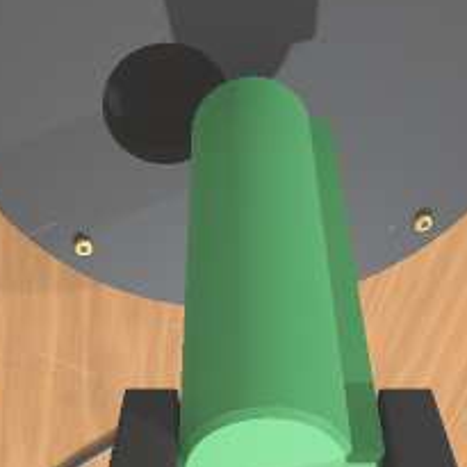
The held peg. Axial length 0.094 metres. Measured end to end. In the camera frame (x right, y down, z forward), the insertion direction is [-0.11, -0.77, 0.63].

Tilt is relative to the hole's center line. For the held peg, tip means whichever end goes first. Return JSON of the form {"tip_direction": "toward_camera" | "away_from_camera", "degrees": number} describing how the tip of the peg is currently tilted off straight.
{"tip_direction": "away_from_camera", "degrees": 2}

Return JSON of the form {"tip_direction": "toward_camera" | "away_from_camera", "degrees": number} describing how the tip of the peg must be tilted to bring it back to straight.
{"tip_direction": "toward_camera", "degrees": 2}

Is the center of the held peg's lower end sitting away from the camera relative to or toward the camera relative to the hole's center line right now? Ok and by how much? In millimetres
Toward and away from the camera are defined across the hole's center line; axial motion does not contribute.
Away, 5 mm

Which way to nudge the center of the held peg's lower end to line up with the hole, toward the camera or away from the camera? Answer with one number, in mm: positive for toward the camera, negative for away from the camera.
5

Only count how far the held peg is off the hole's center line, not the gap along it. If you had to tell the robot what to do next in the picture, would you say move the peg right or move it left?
I'd say move it left.

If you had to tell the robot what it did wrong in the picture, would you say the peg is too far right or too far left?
I'd say it's too far right.
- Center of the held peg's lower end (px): [250, 131]
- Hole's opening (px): [167, 106]
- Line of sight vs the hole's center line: 29°
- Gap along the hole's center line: 8 mm
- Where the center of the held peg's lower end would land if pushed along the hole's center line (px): [245, 111]
